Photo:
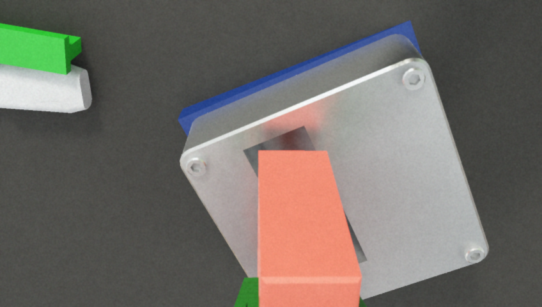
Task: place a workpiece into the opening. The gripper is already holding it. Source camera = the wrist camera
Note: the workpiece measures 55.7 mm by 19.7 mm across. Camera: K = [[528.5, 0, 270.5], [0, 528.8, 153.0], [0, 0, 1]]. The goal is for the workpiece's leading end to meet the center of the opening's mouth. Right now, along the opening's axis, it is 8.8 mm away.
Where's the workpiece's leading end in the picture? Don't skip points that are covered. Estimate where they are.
[289, 229]
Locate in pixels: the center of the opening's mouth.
[308, 208]
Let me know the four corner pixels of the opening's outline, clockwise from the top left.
[242, 150], [304, 125], [367, 260], [312, 279]
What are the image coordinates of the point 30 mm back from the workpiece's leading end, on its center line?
[296, 294]
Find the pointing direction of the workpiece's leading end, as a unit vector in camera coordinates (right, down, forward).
[-0.03, -0.45, 0.89]
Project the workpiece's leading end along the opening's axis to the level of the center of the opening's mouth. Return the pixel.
[288, 213]
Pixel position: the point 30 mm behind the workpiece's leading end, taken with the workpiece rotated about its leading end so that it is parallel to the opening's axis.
[291, 297]
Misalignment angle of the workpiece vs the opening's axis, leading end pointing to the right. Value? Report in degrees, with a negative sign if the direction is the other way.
-2
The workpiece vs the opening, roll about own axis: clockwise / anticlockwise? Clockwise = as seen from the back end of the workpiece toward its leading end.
clockwise
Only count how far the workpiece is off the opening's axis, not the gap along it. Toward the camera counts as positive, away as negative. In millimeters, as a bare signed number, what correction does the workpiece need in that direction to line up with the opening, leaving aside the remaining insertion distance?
1.3
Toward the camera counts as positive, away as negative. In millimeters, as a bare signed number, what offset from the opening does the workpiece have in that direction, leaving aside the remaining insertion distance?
-1.3
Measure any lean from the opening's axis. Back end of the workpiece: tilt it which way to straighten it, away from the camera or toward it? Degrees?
Away from the camera, 2°
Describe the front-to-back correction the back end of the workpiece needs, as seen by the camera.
Leaning away from the camera
